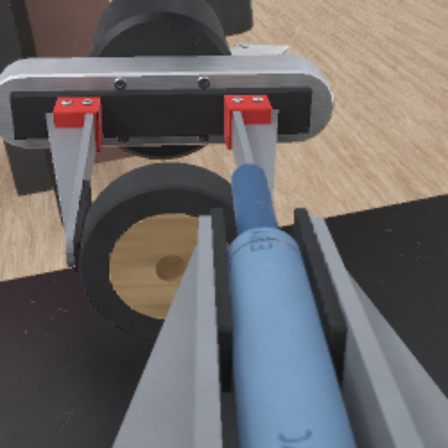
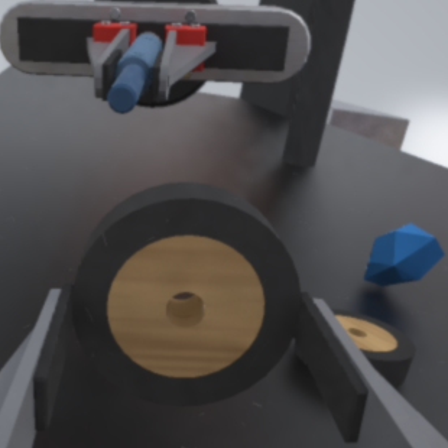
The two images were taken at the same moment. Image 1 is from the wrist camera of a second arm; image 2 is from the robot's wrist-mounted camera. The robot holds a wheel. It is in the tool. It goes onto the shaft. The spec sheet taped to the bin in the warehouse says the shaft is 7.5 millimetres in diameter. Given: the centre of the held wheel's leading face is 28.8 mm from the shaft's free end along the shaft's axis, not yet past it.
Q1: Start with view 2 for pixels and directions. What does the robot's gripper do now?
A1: Swing the wheel's back end 2.8° to the left and 4.9° further from the camera, pivoting on its leading end. Move the wheel 21.9 mm to the left and 33.9 mm nearer to the camera. Then slide it straight on.
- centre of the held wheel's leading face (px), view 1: (171, 268)
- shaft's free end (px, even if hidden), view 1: (248, 179)
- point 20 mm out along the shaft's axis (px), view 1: (243, 149)
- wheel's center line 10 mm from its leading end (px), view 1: (170, 249)
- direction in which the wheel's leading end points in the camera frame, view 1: [0.06, 0.47, -0.88]
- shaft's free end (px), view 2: (121, 99)
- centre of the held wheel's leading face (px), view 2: (181, 283)
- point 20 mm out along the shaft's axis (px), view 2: (113, 116)
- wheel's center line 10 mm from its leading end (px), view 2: (184, 301)
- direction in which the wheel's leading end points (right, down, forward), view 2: [0.02, -0.39, 0.92]
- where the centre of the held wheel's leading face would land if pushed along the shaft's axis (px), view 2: (182, 236)
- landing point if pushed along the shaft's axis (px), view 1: (167, 326)
